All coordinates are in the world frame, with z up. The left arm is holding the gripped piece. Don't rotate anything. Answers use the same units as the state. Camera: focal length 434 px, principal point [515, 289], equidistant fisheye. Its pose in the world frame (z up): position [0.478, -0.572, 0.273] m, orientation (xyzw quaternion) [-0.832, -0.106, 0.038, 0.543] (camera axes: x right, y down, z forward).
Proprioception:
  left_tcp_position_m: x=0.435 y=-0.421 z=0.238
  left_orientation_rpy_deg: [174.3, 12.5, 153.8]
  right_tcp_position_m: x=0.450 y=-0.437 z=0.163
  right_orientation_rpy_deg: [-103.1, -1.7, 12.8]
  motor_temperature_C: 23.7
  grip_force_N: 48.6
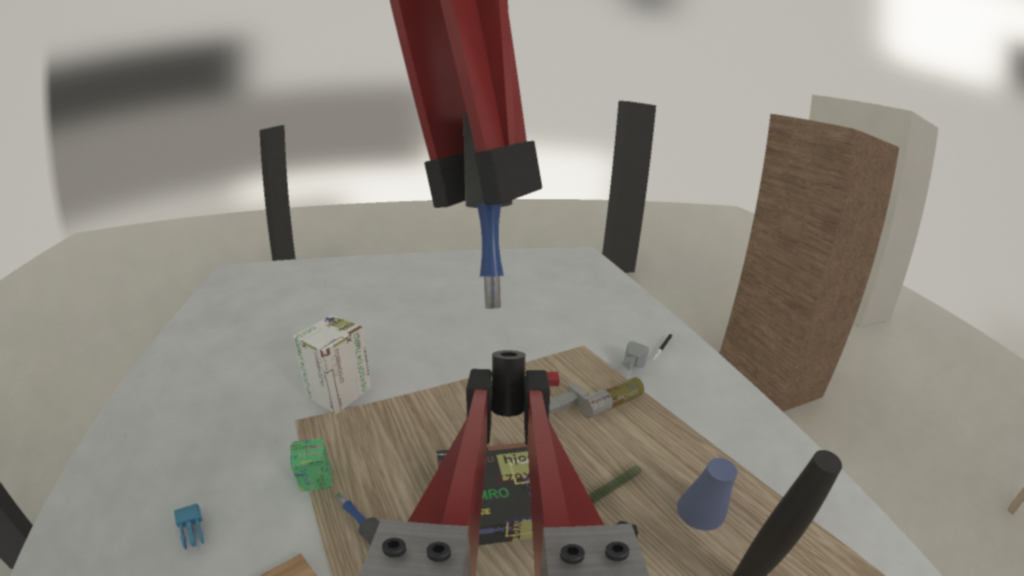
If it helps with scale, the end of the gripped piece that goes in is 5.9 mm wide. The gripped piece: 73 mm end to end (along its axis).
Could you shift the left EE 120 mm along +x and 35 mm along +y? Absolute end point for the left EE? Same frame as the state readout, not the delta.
x=0.555 y=-0.386 z=0.238
